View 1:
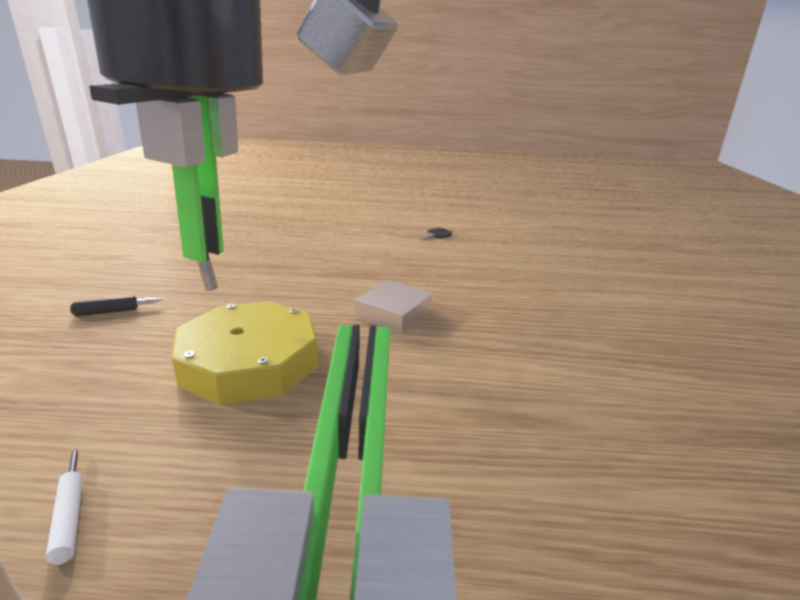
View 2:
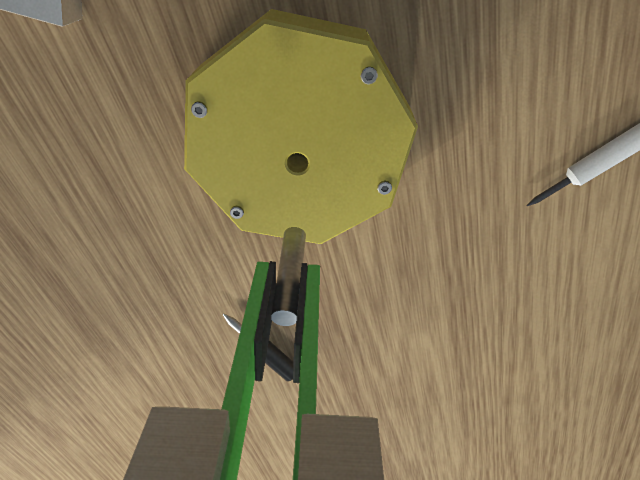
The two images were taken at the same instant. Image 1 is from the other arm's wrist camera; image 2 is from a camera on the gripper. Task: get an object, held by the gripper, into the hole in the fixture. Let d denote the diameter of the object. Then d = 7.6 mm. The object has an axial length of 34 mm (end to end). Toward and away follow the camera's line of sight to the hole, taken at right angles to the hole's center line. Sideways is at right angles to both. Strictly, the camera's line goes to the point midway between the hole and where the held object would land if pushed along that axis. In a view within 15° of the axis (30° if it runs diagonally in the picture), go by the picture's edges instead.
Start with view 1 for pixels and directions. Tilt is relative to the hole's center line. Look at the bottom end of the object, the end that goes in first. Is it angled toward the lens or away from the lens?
toward

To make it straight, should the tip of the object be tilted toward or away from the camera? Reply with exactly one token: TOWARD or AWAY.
AWAY

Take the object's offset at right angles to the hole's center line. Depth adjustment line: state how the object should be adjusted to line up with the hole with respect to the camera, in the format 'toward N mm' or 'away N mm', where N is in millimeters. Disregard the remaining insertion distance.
toward 7.9 mm

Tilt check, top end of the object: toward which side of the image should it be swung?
Right

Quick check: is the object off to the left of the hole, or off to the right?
It's off to the left.

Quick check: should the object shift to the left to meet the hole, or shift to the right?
It should shift to the right.

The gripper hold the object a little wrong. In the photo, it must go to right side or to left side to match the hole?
Right side
